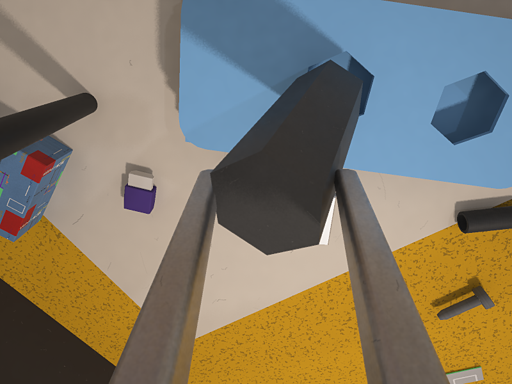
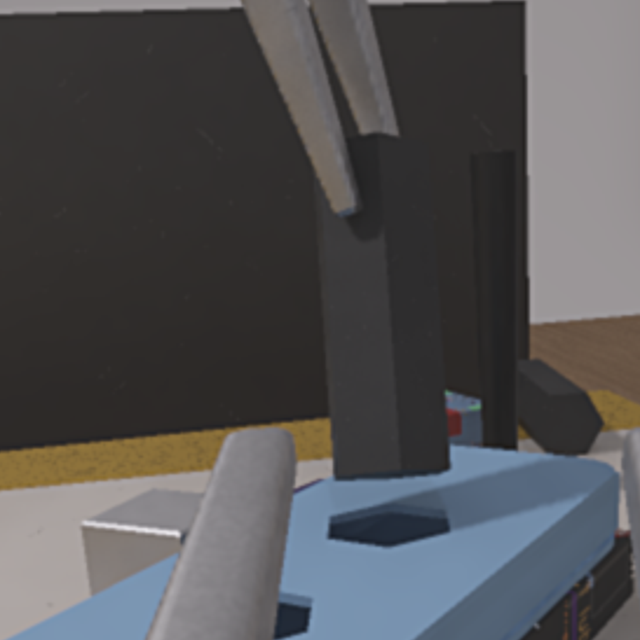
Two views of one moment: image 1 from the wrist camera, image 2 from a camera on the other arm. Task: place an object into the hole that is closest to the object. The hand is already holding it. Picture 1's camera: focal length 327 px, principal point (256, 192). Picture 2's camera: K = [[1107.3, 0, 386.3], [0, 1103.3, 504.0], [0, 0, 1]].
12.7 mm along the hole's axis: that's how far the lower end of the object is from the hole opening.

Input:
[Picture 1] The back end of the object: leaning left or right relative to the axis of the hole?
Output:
Left

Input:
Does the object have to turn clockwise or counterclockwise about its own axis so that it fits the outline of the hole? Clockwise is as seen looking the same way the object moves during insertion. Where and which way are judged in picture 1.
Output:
Clockwise

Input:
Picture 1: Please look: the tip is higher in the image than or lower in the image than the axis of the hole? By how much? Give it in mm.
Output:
Lower, 1.2 mm

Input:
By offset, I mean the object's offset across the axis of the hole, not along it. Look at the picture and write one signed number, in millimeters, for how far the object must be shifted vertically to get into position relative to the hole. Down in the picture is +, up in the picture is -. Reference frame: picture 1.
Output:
-1.2 mm

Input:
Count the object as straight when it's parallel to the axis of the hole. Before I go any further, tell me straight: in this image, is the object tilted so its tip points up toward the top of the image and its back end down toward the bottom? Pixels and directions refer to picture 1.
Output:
Yes

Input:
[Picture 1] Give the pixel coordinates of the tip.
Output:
(327, 98)

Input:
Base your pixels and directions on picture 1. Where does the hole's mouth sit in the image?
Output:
(336, 91)

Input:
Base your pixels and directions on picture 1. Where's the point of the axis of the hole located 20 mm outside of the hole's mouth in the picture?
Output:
(344, 98)

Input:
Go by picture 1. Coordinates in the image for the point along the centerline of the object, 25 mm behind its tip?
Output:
(317, 116)

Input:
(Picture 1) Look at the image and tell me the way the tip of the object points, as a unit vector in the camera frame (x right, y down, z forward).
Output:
[0.36, -0.55, 0.76]

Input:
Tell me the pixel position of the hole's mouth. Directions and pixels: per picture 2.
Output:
(388, 524)

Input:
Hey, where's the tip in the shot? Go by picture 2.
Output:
(391, 475)

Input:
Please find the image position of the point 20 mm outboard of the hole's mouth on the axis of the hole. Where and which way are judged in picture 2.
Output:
(384, 457)

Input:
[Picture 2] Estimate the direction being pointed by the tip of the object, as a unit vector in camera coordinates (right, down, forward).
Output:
[0.07, 1.00, -0.05]

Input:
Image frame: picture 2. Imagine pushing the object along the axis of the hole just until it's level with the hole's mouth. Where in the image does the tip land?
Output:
(393, 516)

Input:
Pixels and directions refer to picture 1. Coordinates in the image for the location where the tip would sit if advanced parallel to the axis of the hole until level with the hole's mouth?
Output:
(324, 93)
